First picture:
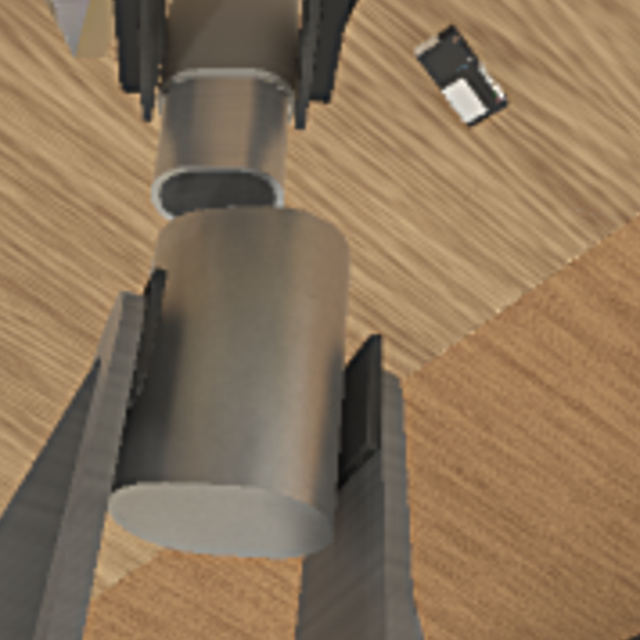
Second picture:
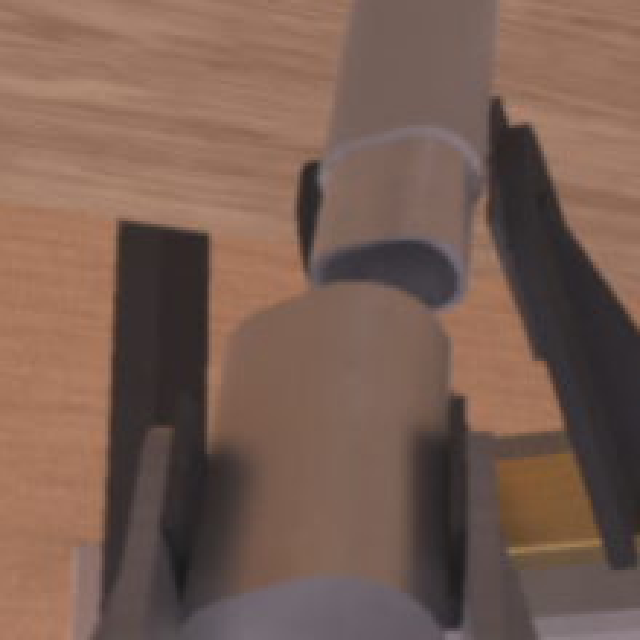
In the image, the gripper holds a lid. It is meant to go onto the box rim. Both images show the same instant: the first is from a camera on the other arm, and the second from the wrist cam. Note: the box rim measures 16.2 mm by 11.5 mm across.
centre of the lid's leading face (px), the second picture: [337, 355]

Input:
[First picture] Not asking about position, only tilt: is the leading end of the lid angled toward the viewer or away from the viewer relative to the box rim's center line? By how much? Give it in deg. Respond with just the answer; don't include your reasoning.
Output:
0°
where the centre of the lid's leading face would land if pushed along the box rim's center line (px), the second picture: [346, 293]
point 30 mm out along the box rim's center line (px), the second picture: [356, 522]

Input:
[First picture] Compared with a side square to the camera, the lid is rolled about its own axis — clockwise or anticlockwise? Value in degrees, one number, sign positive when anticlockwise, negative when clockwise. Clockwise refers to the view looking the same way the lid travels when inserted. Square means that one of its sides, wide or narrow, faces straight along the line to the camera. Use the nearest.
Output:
15
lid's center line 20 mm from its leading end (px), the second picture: [322, 517]
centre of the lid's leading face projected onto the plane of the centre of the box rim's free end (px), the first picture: [255, 197]

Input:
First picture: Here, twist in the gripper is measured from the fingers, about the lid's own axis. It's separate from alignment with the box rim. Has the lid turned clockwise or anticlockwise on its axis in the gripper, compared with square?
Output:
anticlockwise
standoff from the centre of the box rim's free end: 9 mm

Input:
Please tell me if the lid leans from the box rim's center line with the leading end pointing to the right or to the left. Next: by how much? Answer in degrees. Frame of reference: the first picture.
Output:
3° right
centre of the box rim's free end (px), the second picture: [388, 282]

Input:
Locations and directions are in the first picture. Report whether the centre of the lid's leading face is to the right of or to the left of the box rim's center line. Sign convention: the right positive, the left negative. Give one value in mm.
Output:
5

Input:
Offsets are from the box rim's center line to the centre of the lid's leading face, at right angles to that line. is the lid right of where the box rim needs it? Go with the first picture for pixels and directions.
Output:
yes
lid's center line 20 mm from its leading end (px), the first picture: [232, 404]
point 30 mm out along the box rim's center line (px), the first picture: [197, 416]
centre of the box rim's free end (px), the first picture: [217, 198]

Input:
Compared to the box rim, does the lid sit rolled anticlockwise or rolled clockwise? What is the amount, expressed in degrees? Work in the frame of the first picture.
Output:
9° anticlockwise

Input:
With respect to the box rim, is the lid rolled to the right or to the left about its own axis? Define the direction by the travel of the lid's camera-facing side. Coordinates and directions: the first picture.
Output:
left
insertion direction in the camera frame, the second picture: [0.08, -0.78, 0.62]
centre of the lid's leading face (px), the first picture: [252, 254]

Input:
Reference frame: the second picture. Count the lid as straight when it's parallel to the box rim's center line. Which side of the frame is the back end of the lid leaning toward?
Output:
Right

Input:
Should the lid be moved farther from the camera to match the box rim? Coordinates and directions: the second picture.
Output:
No

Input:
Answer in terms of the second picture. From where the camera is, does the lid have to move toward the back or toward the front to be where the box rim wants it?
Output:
front
